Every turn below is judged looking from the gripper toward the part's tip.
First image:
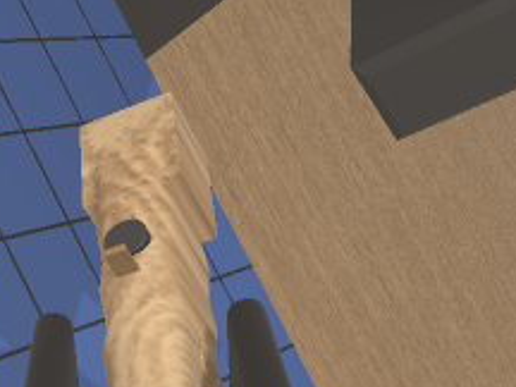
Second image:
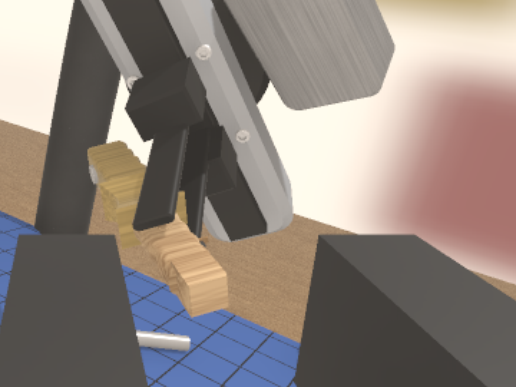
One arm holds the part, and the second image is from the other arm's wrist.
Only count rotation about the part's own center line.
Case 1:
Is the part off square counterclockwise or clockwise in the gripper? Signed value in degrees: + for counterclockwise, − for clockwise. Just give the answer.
20
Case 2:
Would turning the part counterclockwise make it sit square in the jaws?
no
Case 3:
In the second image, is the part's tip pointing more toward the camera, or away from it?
toward
